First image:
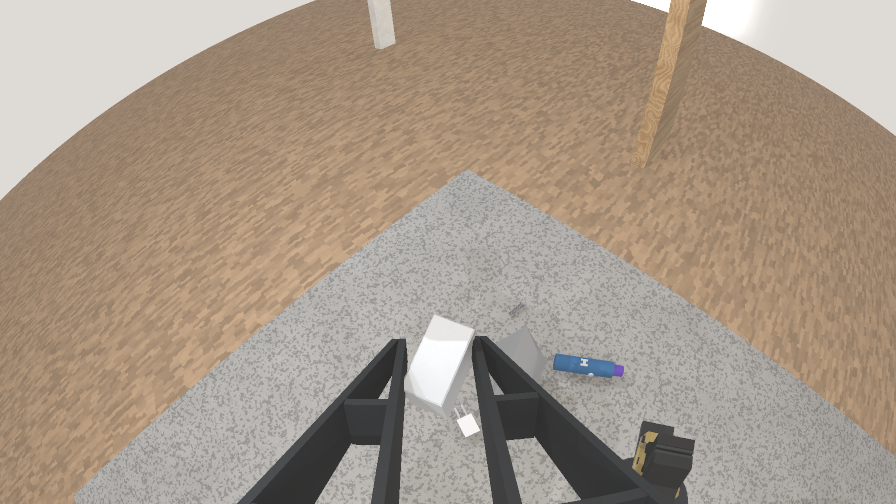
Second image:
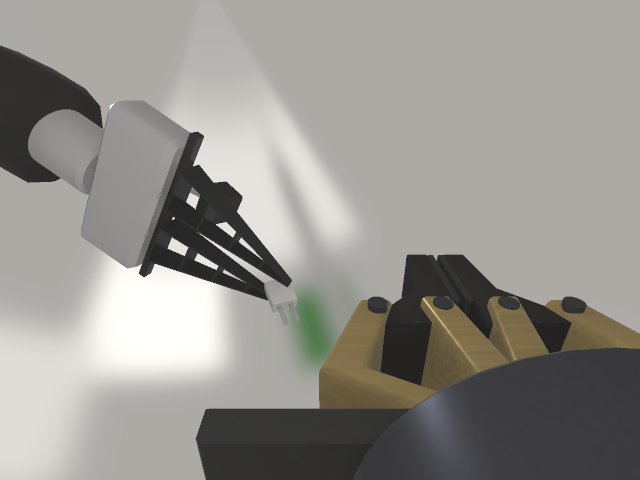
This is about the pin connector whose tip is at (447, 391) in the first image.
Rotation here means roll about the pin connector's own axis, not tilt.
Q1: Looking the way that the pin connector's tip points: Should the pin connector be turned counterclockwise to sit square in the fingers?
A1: Yes
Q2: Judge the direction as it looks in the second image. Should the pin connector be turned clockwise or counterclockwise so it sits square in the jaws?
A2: Clockwise
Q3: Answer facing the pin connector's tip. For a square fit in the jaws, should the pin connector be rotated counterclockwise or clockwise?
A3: Clockwise
